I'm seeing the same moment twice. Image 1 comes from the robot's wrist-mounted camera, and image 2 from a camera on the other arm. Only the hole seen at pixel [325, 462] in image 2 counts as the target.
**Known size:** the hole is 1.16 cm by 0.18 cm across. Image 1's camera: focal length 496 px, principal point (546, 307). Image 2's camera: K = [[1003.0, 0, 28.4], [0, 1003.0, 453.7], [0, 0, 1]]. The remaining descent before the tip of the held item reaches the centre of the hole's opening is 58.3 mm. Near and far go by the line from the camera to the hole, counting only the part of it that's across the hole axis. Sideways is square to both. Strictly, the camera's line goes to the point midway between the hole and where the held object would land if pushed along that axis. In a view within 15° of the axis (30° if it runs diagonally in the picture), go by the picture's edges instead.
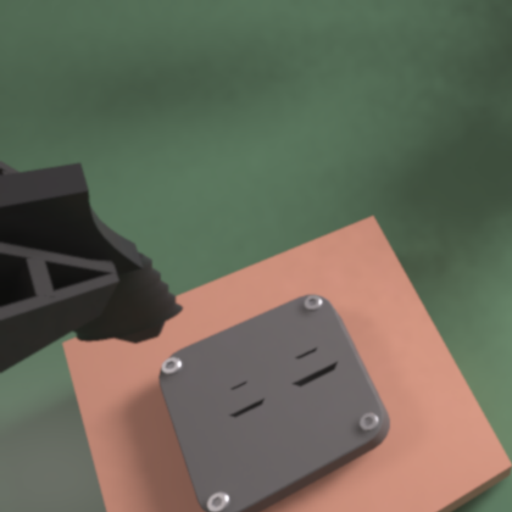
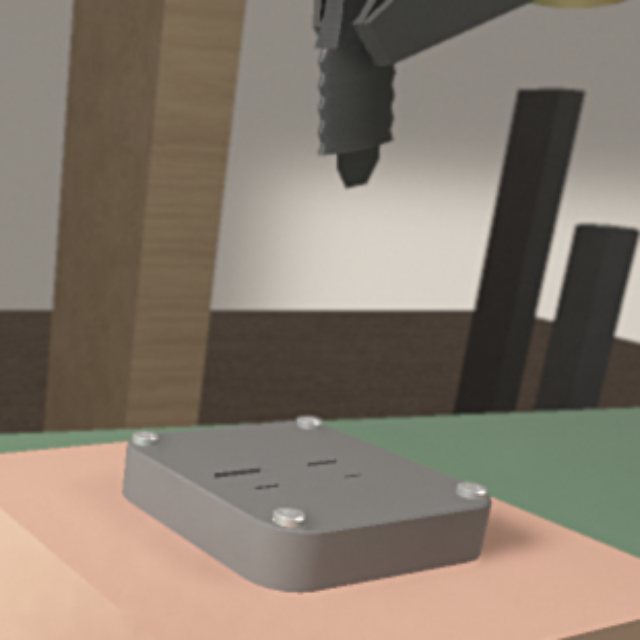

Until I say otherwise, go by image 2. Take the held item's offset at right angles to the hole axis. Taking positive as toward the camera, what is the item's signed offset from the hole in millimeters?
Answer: +3 mm
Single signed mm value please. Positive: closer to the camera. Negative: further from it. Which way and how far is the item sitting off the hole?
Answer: 3
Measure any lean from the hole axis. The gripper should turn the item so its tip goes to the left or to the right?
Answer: So the tip goes to the left.
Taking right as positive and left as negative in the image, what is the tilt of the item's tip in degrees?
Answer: 7°
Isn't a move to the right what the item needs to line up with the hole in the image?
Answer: Yes
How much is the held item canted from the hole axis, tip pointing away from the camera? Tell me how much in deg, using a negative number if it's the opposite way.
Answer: 10
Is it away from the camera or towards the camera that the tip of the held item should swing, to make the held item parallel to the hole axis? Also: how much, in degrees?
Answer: 10° towards
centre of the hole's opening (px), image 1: (248, 408)
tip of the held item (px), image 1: (146, 339)
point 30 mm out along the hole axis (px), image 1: (197, 383)
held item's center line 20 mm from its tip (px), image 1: (103, 289)
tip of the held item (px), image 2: (355, 186)
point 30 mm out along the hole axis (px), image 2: (346, 326)
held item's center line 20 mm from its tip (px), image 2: (357, 79)
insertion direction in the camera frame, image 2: [-0.06, 0.95, 0.31]
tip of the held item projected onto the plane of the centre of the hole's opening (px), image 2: (311, 464)
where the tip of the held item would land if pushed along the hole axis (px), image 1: (259, 402)
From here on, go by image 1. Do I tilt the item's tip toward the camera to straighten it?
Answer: Yes.
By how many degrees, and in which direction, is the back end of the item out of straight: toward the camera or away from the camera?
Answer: 5°, toward the camera
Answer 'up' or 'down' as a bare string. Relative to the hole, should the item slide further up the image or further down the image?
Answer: down
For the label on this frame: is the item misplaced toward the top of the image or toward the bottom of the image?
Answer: Top
